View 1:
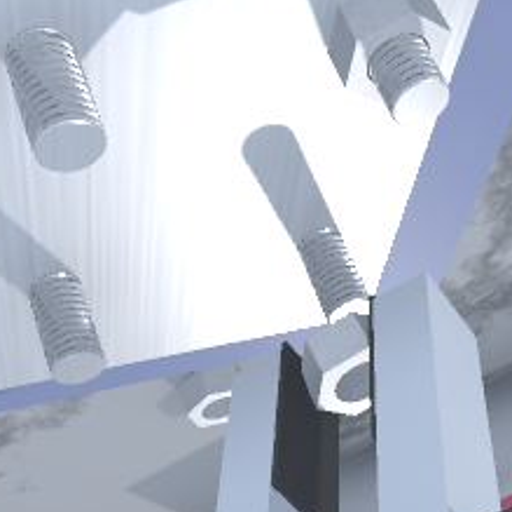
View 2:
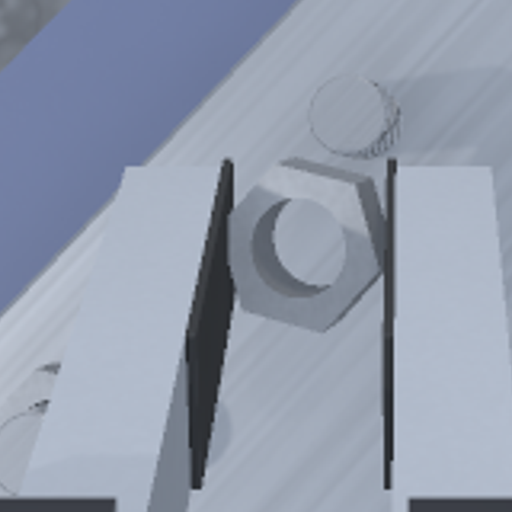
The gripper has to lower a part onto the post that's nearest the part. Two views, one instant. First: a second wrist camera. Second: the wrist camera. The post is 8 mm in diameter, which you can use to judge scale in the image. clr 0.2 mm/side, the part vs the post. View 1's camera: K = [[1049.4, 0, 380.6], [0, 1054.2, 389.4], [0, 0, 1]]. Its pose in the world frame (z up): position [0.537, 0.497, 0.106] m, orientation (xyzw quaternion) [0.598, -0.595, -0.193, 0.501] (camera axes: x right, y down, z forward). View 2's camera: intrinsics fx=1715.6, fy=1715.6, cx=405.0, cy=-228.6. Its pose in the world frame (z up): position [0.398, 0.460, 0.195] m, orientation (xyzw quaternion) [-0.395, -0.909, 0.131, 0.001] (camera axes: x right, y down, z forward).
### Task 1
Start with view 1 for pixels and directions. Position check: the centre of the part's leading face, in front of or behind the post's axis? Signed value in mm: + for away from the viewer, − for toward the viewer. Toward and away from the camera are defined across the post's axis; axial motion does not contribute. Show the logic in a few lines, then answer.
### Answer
Leading end at (344, 346), post at (351, 314)
Gap along the axis ≈ 10.4 mm
Pushed straight on, it lands at (319, 288)
Its miss has a component of 37.3 px toward the viewer
Scale that way ≈ 3.4 px/mm
Offset = 37.3 / 3.4 = 11.0 mm
Final answer: -11.0
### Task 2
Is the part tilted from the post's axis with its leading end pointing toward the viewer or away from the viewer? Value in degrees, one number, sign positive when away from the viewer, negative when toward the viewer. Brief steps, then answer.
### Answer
Leading end at (344, 346)
10 mm back along its center line: (372, 399)
If it were straight, that would be at (369, 405)
The difference has a component of 4.2 px toward the viewer
At about 3.06 px/mm, that's 4.2 / 3.06 = 1.4 mm
Its back end leans asin(1.4 / 10) = 8° that way, so its leading end points away from the viewer
Final answer: 8
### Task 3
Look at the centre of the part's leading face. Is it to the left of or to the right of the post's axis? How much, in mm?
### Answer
2.8 mm left
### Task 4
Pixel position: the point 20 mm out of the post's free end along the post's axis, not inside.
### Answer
(399, 424)
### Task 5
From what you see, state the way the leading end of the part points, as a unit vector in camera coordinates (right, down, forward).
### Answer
[-0.40, -0.74, 0.54]
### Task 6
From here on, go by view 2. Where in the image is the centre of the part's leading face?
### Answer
(318, 237)
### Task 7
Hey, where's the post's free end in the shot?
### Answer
(347, 114)
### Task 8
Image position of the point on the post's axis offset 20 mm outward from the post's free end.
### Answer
(316, 104)
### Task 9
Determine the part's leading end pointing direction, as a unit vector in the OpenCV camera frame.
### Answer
[0.21, 0.13, 0.97]
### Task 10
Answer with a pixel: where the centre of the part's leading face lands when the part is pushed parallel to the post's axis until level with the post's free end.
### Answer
(335, 234)
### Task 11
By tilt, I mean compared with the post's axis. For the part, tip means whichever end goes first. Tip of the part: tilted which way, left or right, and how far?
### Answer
7° to the right
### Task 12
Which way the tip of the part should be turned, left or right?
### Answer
It should be turned to the left.
